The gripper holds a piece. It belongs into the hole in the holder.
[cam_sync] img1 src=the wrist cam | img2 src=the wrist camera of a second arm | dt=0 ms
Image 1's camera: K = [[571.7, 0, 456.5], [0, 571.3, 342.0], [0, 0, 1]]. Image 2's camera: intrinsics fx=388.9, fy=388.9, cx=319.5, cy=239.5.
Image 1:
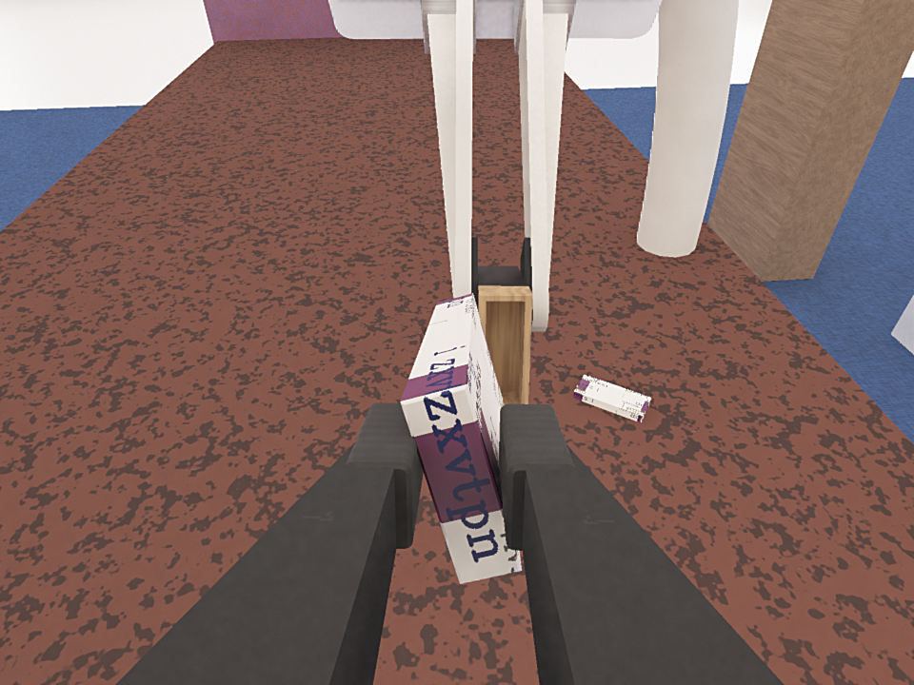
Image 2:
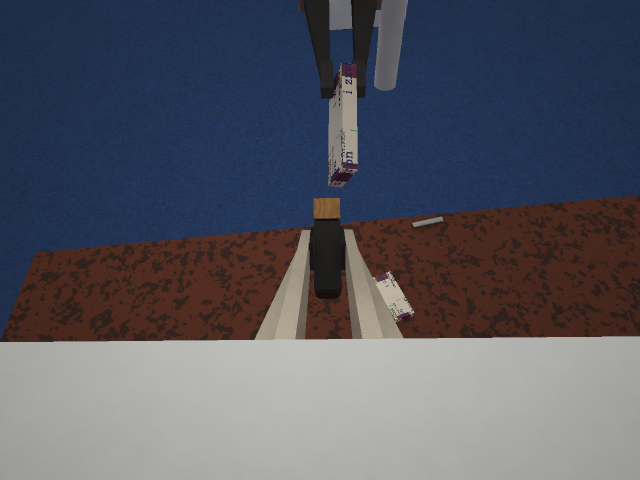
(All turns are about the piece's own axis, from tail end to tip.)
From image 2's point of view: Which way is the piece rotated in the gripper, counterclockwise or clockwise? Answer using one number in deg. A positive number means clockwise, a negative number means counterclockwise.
16
